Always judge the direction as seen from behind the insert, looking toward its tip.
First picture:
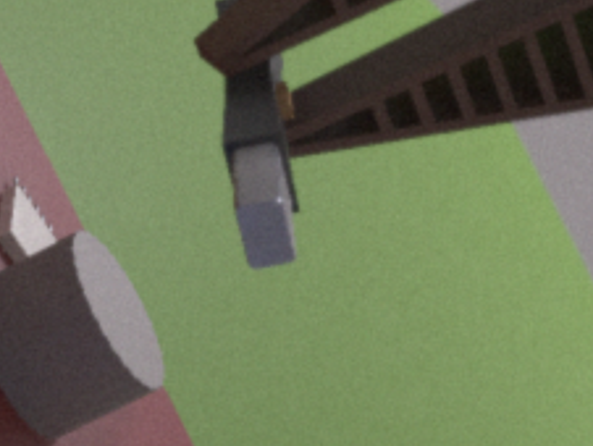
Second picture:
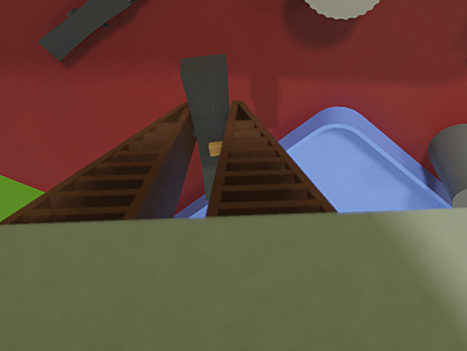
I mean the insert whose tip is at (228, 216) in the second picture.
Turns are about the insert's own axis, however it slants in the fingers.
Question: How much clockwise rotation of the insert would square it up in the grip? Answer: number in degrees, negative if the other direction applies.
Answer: 7
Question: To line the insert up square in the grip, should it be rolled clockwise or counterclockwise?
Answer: Clockwise
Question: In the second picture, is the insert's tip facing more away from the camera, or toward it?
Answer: Away
